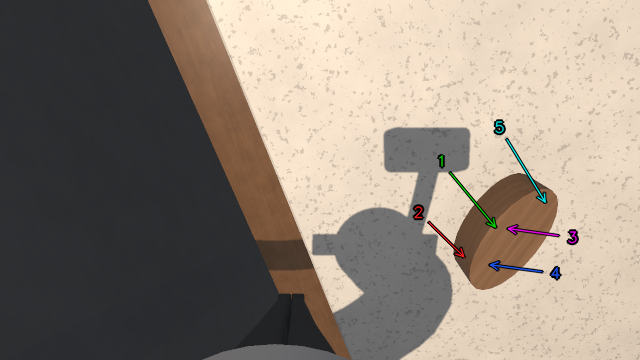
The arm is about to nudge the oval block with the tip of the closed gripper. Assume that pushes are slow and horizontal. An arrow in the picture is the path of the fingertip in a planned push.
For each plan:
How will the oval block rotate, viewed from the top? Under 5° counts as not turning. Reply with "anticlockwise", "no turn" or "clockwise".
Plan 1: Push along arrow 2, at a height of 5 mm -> anticlockwise
